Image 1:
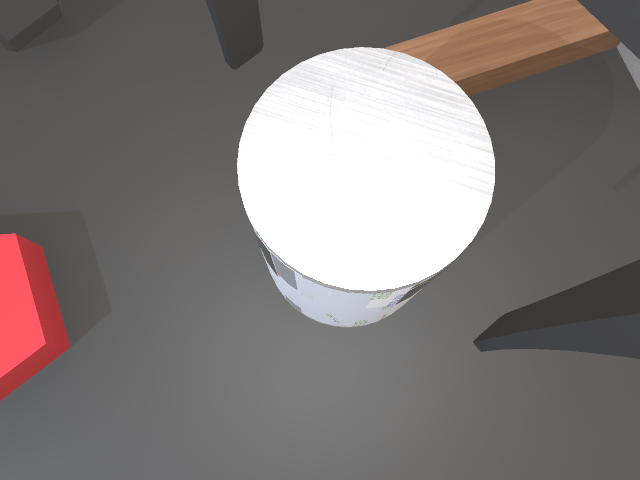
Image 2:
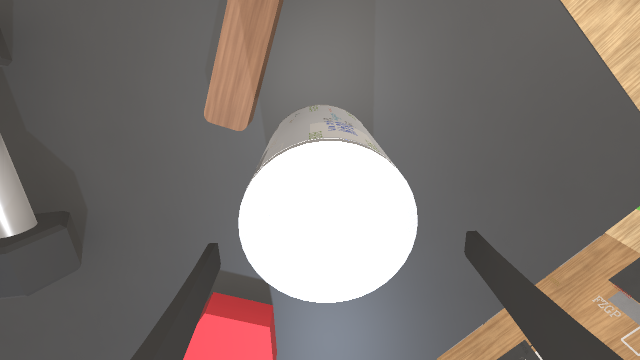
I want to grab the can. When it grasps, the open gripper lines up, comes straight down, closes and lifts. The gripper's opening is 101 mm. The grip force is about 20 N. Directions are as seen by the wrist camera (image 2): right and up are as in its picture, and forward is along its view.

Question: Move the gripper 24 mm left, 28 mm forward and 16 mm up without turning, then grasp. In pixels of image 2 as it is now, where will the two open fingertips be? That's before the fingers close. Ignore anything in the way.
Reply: (187, 208) and (393, 198)

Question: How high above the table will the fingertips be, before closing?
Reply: 81 mm

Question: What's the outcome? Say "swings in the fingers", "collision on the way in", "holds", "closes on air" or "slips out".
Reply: collision on the way in
